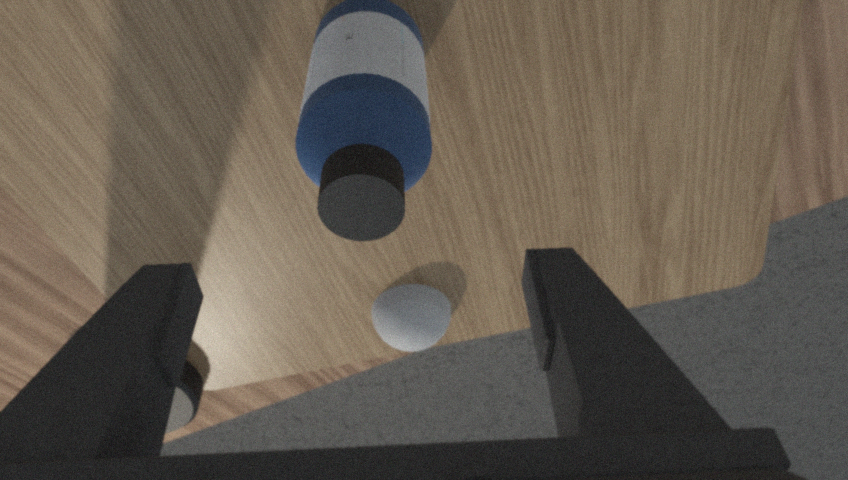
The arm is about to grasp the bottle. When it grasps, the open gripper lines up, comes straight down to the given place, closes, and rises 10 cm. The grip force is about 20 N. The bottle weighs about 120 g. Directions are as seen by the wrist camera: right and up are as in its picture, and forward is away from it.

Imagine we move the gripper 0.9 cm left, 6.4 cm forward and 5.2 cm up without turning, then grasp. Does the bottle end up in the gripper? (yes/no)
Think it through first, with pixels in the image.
Open fingertips: (245, 90) and (457, 82)
Their height above the table: 9.5 cm
Way in: clear.
Between the pads: nothing. They close 1.7 cm to the side of it.
Answer: no

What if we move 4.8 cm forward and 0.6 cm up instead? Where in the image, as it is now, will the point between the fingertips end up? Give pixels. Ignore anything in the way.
(379, 240)

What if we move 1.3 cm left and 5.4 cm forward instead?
(333, 262)
